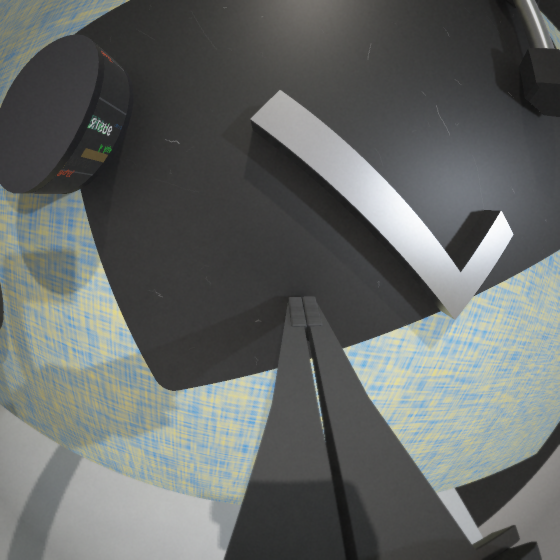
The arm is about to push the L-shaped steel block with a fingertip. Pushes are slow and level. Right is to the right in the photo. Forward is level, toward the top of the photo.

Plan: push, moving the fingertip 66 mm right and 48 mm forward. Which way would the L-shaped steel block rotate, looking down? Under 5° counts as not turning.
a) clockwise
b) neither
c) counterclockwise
b

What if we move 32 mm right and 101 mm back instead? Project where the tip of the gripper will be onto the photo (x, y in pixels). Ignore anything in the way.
[342, 441]

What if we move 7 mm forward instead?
[301, 290]

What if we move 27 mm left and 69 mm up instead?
[218, 404]
